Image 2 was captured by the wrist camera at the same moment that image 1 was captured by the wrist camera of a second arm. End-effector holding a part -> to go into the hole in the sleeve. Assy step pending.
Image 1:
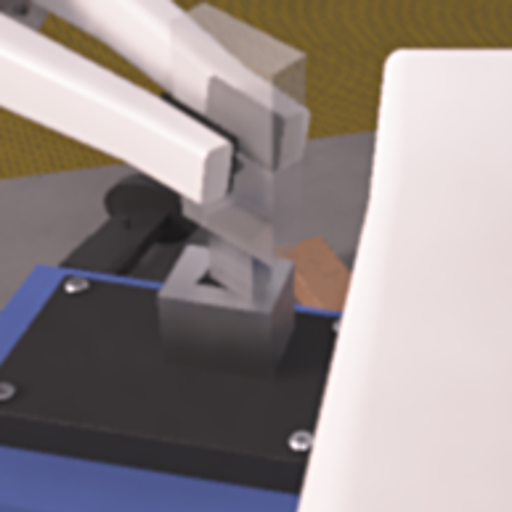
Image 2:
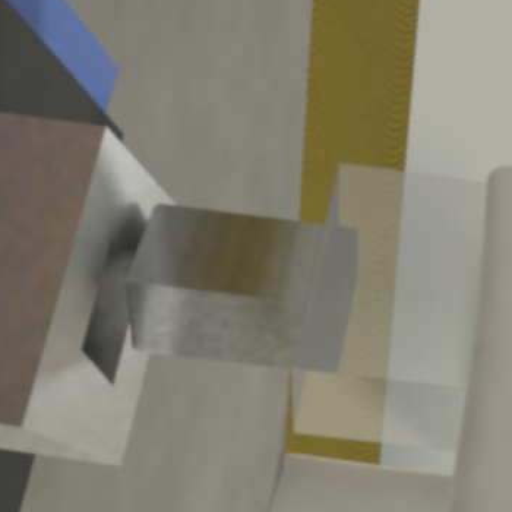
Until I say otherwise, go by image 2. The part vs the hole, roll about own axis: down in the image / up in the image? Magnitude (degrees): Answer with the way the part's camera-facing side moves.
Up, 26°

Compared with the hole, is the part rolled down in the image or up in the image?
Up

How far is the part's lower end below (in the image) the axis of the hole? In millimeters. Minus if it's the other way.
-3.8

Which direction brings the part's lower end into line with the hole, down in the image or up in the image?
Down

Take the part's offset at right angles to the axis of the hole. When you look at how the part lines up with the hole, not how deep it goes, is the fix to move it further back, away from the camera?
No

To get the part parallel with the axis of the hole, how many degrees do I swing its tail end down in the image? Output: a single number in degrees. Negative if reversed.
1

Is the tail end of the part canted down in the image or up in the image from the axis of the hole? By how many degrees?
Up, 1°

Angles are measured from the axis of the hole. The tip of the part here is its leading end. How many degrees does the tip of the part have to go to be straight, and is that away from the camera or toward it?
8°, away from the camera

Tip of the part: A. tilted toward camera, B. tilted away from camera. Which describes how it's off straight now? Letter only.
A
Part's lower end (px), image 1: (243, 281)
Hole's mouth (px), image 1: (227, 278)
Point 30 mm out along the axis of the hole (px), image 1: (222, 168)
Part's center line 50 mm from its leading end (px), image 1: (238, 105)
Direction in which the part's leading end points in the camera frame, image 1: [-0.12, 0.67, 0.73]
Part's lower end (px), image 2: (144, 270)
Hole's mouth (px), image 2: (114, 306)
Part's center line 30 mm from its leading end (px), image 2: (458, 309)
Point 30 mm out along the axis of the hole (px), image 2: (433, 352)
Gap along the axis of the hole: 1.1 mm
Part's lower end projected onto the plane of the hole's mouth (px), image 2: (133, 268)
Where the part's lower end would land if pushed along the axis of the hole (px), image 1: (243, 285)

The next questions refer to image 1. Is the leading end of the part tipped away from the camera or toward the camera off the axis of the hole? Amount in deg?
Away, 8°

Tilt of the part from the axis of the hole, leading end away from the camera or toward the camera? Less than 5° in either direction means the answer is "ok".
Away
